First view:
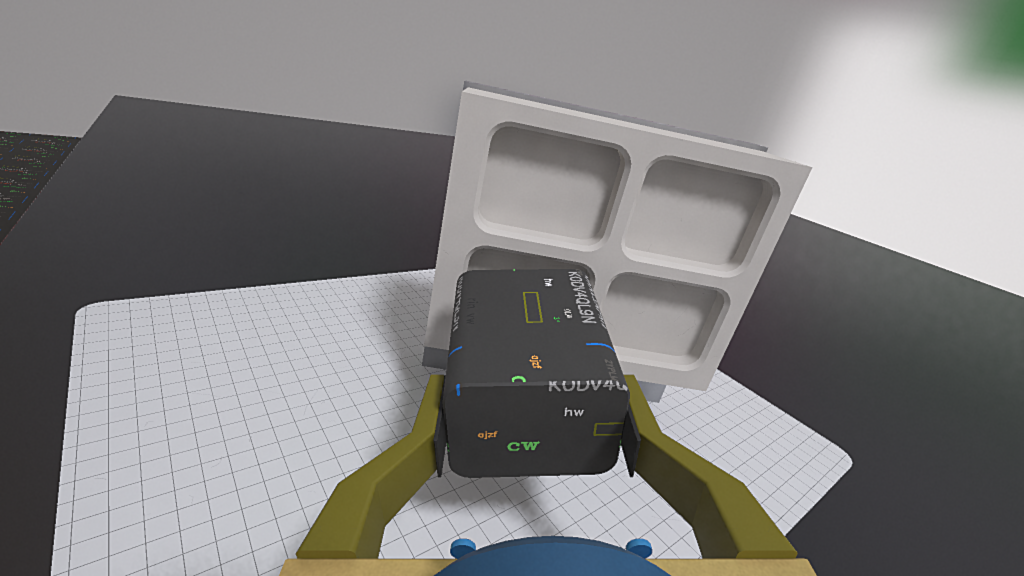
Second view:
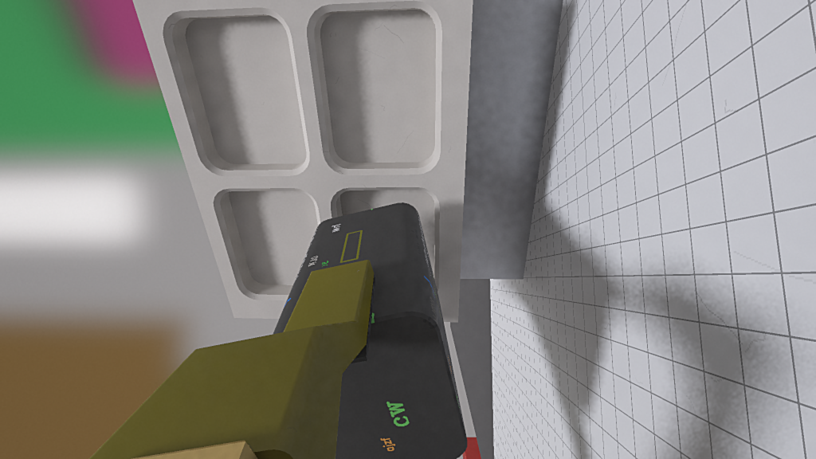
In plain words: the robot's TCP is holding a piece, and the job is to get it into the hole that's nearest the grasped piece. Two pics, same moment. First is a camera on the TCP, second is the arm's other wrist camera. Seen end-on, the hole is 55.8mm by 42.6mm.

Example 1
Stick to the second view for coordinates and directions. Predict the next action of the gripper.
Swing the piece's tail end 5° left and 3° to the far side, pivoting on its leading end. Twist it 11° clockwise, as seen from its tail end. Move the piece 1 mm right and 2 mm to the near side. Then slide it straight in.
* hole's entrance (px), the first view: (523, 300)
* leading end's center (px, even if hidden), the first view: (522, 311)
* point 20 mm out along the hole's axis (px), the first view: (526, 322)
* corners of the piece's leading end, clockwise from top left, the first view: (457, 270), (588, 269), (580, 346), (462, 348)
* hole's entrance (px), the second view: (387, 249)
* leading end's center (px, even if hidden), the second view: (380, 269)
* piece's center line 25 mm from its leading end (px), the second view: (379, 306)
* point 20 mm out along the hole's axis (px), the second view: (382, 275)
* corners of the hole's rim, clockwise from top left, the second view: (333, 192), (435, 191), (434, 299), (346, 298)
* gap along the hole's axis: 13 mm
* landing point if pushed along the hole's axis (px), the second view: (384, 252)
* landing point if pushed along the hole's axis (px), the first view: (521, 297)
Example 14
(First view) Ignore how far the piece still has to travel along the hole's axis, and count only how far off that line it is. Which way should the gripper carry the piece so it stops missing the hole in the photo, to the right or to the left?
It should carry it to the right.
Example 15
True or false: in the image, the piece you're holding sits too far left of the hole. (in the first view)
True
